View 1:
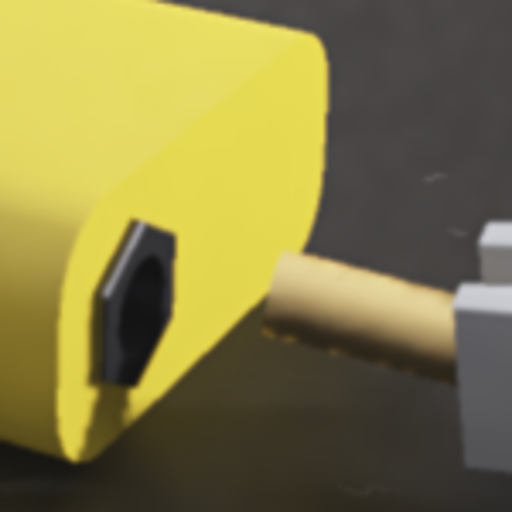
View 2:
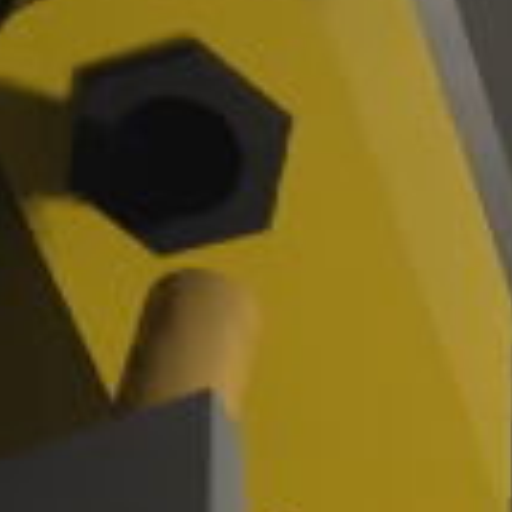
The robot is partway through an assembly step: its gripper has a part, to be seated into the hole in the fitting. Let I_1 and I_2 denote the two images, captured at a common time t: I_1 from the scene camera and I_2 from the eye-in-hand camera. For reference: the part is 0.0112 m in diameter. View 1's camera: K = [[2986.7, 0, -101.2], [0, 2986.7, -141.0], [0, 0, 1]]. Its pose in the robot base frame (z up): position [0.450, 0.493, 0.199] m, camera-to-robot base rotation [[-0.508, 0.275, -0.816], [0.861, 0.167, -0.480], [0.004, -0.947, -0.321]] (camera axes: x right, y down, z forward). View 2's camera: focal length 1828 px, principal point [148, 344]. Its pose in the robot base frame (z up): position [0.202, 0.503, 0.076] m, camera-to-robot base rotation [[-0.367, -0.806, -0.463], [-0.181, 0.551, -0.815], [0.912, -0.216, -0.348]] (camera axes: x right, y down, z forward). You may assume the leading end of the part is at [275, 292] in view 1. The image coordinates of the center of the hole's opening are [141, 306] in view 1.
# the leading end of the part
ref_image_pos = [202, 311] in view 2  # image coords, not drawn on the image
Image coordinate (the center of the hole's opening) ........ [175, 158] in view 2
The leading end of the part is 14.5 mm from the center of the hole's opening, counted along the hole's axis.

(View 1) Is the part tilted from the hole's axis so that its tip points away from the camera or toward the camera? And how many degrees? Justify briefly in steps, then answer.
If it were straight, the part would be seen about 70° from end-on
It's seen about 81° from end-on
Its tail end leans 81 - 70 = 11° away from the camera, so its tip points toward the camera
So: 11 degrees toward

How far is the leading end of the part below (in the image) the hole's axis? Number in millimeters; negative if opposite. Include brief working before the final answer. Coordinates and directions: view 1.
Tip at [275, 292], hole at [141, 306]
Gap along the axis ≈ 14.5 mm
Pushed straight in, it lands at [174, 266]
Its miss has a component of 47.1 px up in the image
Scale that way ≈ 7.63 px/mm
Offset = 47.1 / 7.63 = 6.2 mm
So: -6.2

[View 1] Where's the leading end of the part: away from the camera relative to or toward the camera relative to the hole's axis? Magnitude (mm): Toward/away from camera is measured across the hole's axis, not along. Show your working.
View 1: tip at [275, 292], hole at [141, 306]
View 2: tip at [202, 311], hole at [175, 158]
Let g be the gap along the axis, d the offset away from view 1's camera, and s the offset downward in view 1
s ≈ -6.2 mm
In view 1 it looks 16.4 mm out along the axis: 0.93 g + 0.38 d = 16.4
In view 2 it looks 12.9 mm out along the axis: 0.49 g + 0.86 d + 0.15 s = 12.9
Solving: g = 14.4 mm, d = 7.9 mm
So: 7.9 mm away

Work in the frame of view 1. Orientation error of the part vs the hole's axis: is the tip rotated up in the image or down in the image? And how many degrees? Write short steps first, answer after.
Tip at [275, 292]
20 mm back along its center line: [425, 332]
If it were straight, that would be at [419, 329]
The difference has a component of 1.9 px down in the image
At about 7.85 px/mm, that's 1.9 / 7.85 = 0.2 mm
Its tail end leans asin(0.2 / 20) = 1° that way, so its tip points up in the image
So: 1 degree up
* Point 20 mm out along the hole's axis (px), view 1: [283, 343]
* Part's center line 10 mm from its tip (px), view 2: [181, 385]
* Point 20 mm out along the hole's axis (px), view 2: [138, 260]
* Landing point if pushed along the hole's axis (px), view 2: [224, 236]

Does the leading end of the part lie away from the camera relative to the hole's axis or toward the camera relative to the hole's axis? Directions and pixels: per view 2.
Away

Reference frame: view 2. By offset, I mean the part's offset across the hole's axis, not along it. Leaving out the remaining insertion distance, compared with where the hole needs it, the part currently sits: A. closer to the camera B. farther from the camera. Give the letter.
B
